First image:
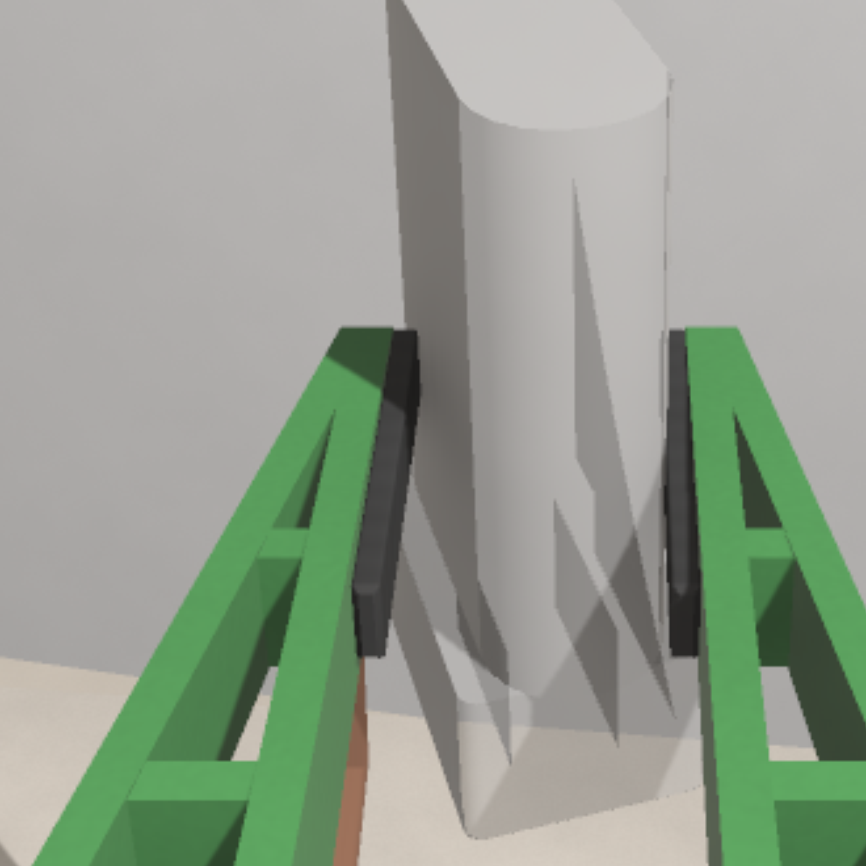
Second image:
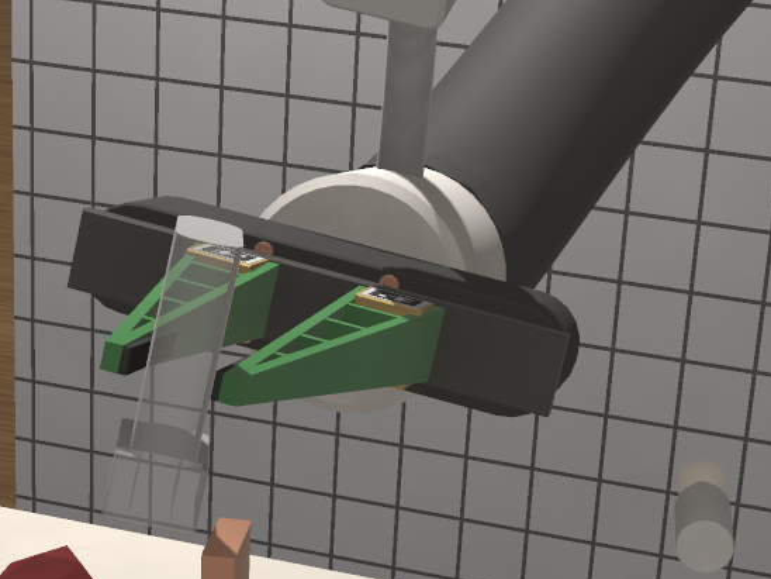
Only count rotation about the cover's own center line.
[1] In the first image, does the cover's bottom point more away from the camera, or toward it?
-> away
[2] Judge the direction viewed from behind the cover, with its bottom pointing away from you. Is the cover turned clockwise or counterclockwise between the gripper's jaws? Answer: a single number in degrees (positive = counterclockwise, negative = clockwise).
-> 18
